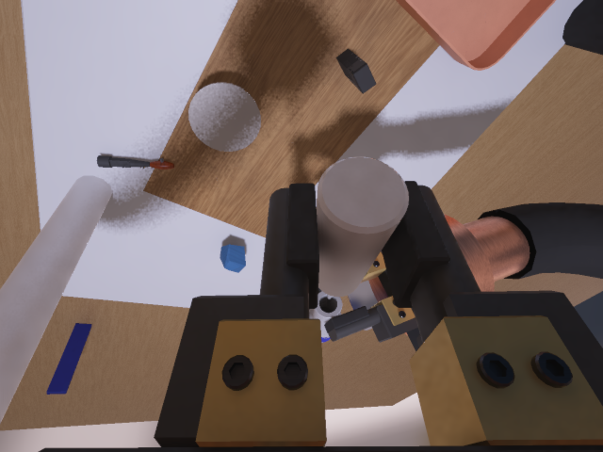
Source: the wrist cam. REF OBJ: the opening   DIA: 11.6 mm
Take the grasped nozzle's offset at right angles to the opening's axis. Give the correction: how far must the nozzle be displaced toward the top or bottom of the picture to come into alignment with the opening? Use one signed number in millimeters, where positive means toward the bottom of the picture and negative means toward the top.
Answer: -1 mm
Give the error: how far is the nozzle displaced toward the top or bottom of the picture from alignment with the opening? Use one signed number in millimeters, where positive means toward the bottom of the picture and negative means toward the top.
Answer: +1 mm
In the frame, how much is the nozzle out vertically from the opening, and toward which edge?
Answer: 1 mm, toward the bottom edge
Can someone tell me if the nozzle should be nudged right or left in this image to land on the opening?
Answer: It should be nudged right.
